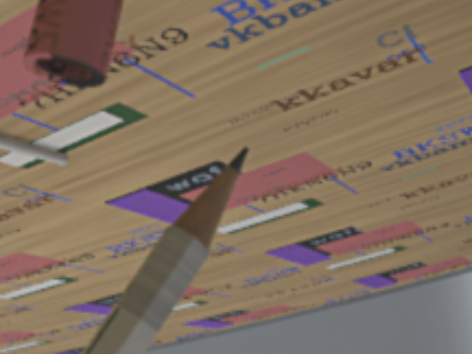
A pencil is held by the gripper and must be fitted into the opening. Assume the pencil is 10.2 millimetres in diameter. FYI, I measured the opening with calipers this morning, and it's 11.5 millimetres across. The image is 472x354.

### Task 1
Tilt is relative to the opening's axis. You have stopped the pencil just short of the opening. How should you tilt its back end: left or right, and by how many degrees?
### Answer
Right, 20.4°
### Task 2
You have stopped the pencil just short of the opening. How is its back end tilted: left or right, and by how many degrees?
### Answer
Left, 20.4°
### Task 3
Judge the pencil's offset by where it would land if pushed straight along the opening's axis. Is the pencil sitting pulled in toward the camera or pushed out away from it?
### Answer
Pushed out away from the camera, 6.1 mm.
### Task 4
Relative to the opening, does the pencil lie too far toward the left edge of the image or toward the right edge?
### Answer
It lies too far toward the right edge.
